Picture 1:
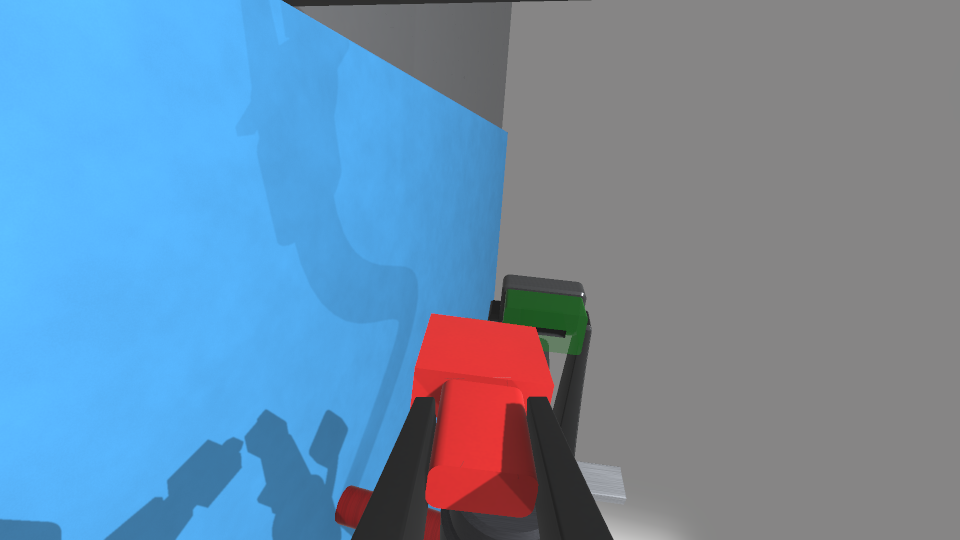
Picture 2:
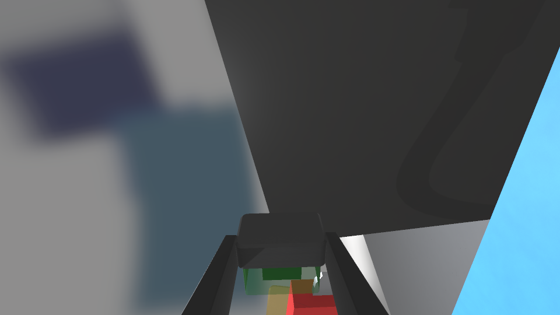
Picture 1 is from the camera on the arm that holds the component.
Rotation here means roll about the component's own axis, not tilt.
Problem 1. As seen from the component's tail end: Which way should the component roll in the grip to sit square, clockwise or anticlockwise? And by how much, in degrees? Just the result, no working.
anticlockwise, 9 degrees
